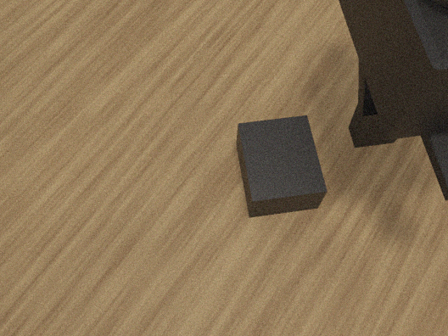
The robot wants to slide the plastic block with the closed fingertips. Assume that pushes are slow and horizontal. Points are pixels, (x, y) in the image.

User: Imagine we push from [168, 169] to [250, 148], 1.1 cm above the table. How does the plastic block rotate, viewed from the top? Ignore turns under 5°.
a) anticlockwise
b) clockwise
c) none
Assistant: b
